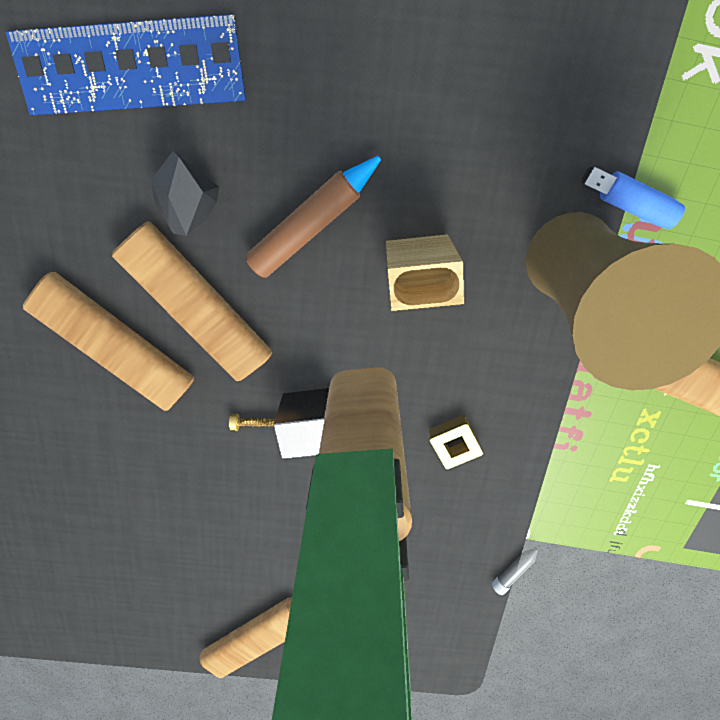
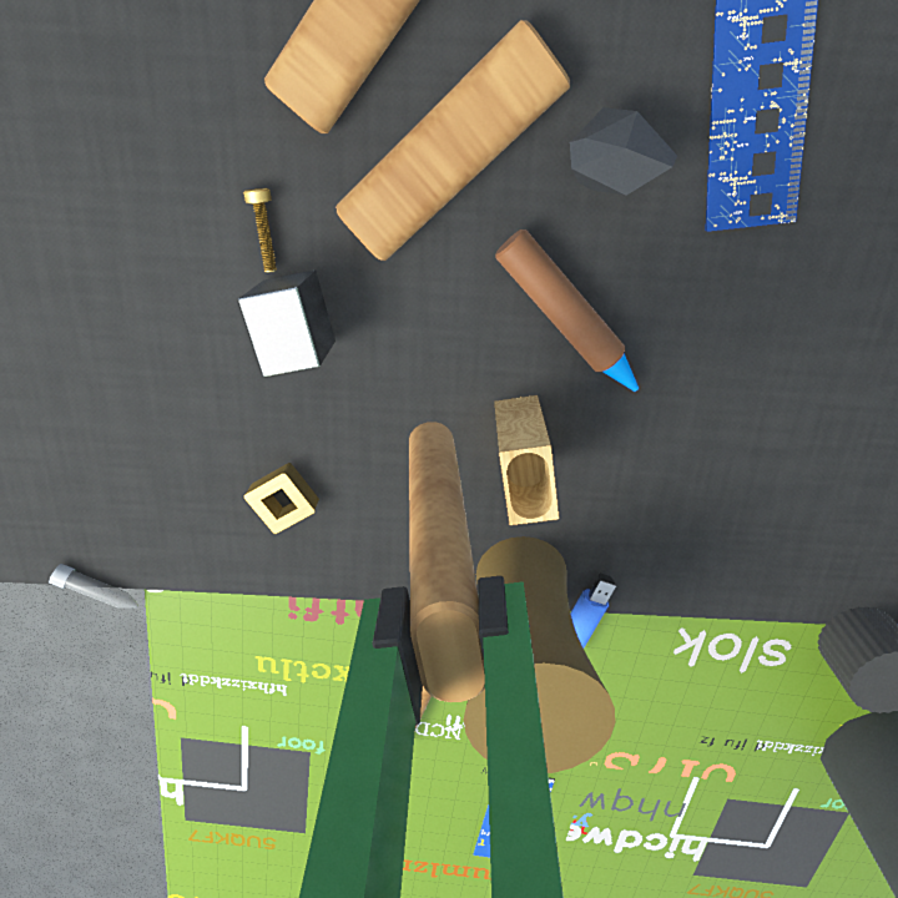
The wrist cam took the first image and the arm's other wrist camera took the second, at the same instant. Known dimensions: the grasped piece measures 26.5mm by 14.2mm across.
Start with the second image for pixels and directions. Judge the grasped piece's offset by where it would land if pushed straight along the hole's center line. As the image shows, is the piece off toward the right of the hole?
No
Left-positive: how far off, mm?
32 mm
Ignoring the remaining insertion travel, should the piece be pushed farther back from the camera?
Yes.
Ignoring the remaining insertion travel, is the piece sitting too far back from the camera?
No.
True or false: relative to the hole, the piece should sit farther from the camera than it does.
True
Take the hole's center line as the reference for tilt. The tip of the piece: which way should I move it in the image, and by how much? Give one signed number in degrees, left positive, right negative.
-5°
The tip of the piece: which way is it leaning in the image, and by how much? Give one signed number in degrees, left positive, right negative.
5°
